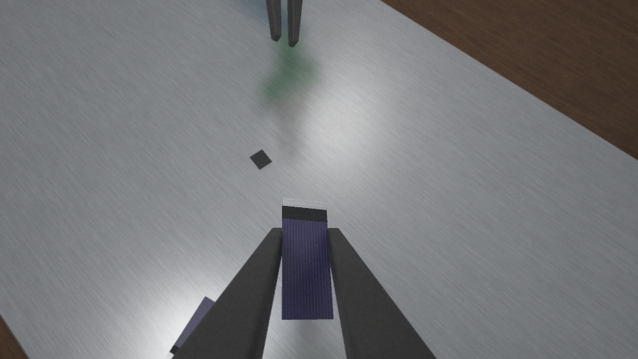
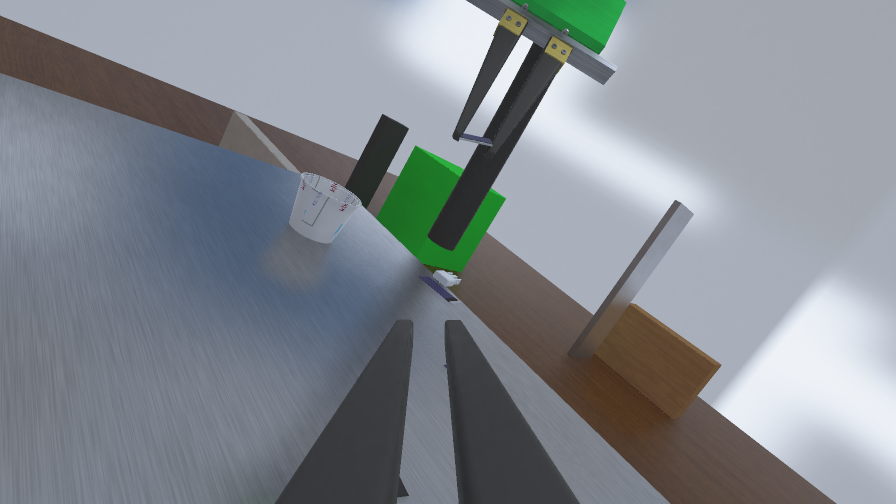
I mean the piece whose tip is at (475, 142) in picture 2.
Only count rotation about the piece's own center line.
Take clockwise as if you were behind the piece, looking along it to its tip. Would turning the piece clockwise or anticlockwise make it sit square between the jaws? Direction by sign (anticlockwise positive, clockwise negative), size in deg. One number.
18
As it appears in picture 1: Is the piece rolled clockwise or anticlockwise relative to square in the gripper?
Clockwise
